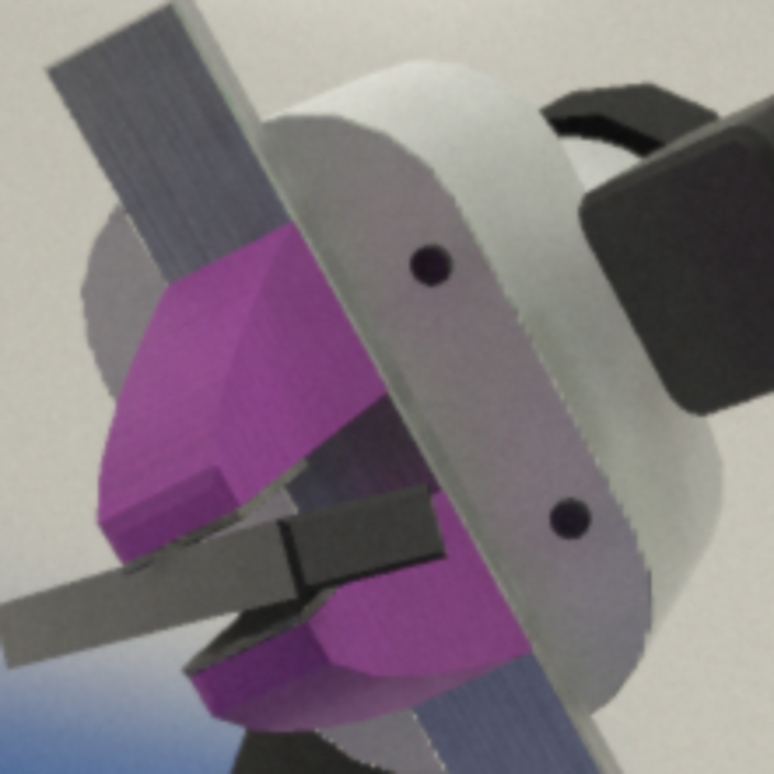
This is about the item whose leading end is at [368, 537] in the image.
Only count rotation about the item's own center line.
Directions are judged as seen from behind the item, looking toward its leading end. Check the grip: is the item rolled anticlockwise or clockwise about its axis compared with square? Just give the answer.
Anticlockwise
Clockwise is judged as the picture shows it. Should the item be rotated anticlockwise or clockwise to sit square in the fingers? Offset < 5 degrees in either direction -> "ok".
Anticlockwise
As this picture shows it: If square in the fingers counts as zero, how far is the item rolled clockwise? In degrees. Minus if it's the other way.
16.2
